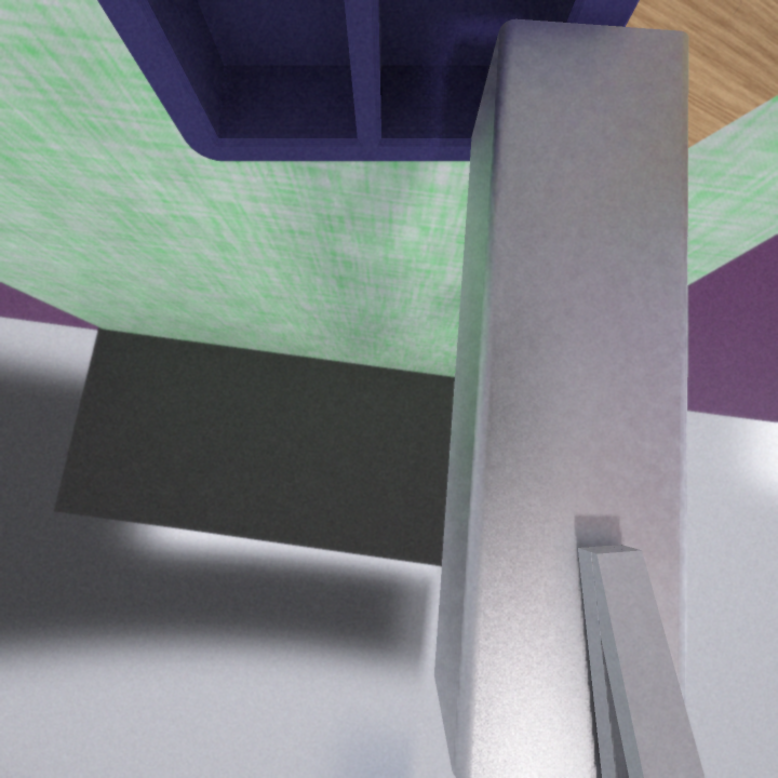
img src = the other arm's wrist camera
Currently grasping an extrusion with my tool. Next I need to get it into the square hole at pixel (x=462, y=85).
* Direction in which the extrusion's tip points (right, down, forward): [0.09, -0.99, 0.13]

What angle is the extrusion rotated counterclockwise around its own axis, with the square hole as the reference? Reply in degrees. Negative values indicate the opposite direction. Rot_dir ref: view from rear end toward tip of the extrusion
0

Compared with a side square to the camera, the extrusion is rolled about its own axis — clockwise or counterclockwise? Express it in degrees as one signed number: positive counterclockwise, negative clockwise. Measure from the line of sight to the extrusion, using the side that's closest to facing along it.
-19
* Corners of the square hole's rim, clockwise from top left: (378, 3), (576, 3), (520, 142), (381, 142)

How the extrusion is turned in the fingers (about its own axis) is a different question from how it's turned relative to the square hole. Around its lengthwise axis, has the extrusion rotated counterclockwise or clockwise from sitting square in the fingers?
Counterclockwise

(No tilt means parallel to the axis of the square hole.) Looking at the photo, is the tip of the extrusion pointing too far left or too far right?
It's pointing too far right.

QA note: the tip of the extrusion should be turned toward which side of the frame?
Left
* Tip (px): (562, 97)

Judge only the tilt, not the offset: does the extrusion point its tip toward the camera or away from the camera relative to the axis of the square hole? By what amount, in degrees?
Toward, 1°

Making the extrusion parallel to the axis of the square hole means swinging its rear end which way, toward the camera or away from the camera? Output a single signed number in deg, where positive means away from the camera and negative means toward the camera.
-1
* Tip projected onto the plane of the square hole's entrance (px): (561, 84)
